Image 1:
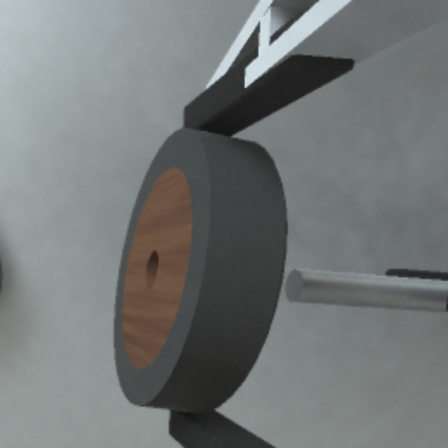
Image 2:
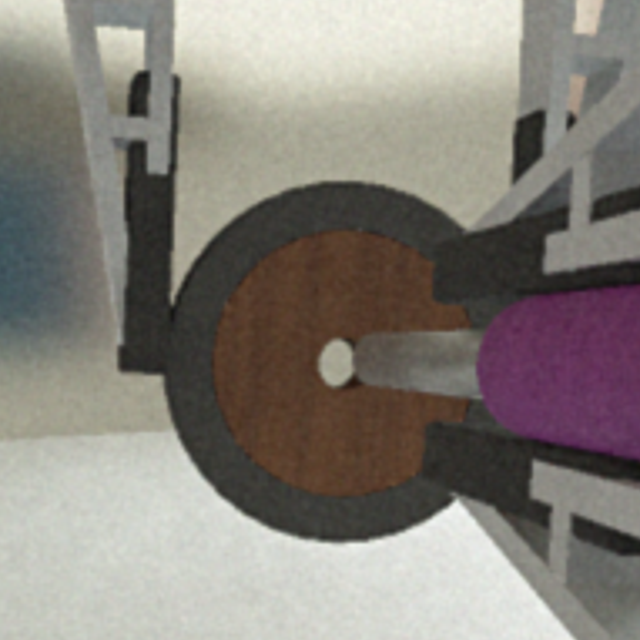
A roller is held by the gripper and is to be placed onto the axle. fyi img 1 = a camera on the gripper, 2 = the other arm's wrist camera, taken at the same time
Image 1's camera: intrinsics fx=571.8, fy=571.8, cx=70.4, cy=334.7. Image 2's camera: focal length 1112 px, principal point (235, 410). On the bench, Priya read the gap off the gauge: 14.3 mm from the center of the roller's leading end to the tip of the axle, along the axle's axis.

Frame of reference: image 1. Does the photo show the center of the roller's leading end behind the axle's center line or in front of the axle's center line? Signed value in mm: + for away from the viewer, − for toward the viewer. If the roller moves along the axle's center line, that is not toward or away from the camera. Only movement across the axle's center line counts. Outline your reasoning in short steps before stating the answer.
Image 1: leading end at (215, 280), axle at (294, 285)
Image 2: leading end at (345, 364), axle at (377, 359)
Let g be the gap along the axis, d the offset away from image 1's camera, and s the offset downward in image 1
s ≈ 0.0 mm
In image 1 it looks 12.8 mm out along the axis: 0.87 g + 0.5 d = 12.8
In image 2 it looks 0.7 mm across the axis (down is positive): 1.0 d + 0.01 s = 0.7
Solving: g = 14.3 mm, d = 0.7 mm
Answer: 0.7
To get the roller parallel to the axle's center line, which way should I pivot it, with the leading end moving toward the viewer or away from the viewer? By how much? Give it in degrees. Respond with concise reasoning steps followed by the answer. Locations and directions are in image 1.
Leading end at (215, 280)
10 mm back along its center line: (160, 271)
If it were straight, that would be at (160, 276)
The difference has a component of 0.1 px toward the viewer
At about 1.76 px/mm, that's 0.1 / 1.76 = 0.1 mm
Its back end leans asin(0.1 / 10) = 1° that way, so its leading end points away from the viewer
Answer: 1° toward
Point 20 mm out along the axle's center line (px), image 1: (185, 277)
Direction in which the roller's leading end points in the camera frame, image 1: [0.98, 0.14, 0.17]
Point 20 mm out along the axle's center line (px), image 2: (334, 357)
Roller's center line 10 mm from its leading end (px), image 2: (332, 362)
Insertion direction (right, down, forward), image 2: [0.15, 0.06, -0.99]
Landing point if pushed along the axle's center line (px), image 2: (376, 366)
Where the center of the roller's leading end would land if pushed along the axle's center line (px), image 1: (291, 285)
